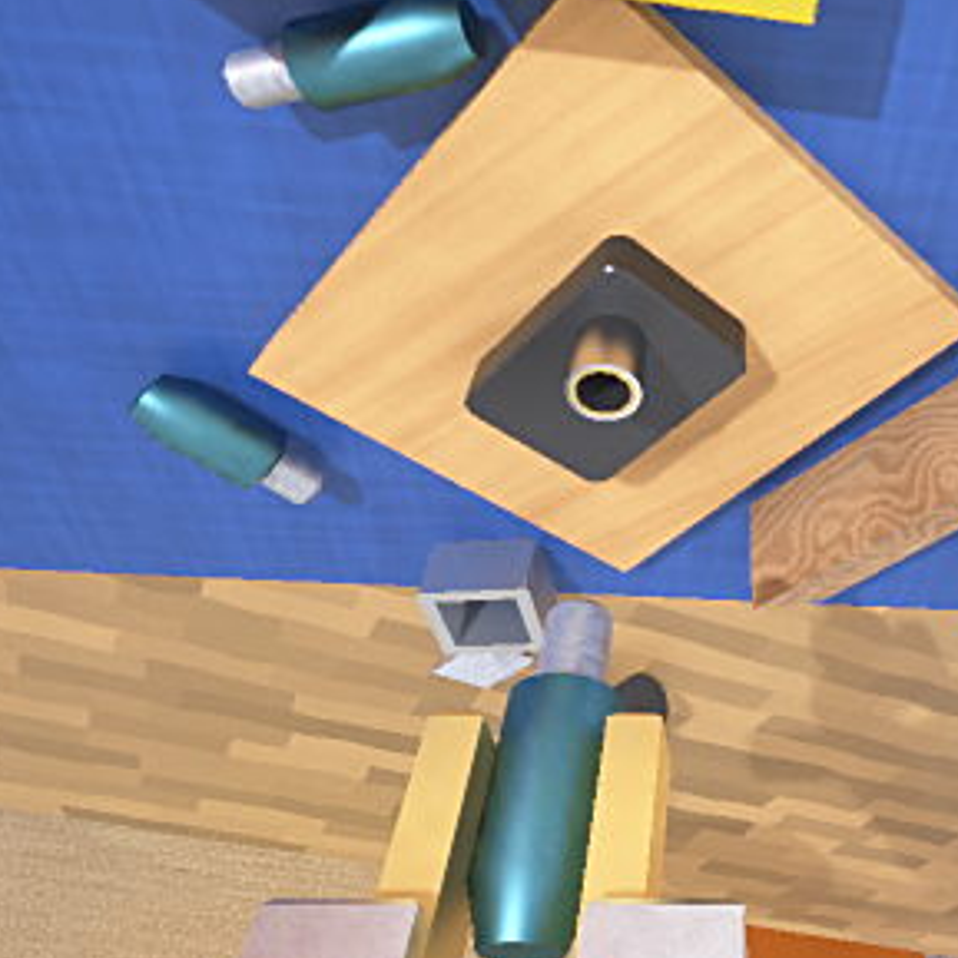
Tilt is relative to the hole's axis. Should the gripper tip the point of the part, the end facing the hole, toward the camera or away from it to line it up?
Away from it

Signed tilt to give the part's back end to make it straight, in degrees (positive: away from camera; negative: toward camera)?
-3°

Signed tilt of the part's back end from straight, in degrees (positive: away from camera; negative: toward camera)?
+3°

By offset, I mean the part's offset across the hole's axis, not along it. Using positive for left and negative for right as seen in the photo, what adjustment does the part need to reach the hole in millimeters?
+2.6 mm

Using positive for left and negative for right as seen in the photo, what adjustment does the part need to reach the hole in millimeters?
+2.6 mm

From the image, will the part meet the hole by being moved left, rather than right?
Yes

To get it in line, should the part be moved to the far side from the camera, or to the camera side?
To the camera side, 3.7 mm.

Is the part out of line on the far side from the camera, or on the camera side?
On the far side from the camera, 3.7 mm.

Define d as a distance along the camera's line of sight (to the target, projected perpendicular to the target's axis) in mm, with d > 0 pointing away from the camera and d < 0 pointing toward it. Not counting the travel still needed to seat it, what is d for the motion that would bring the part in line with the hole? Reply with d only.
-3.7
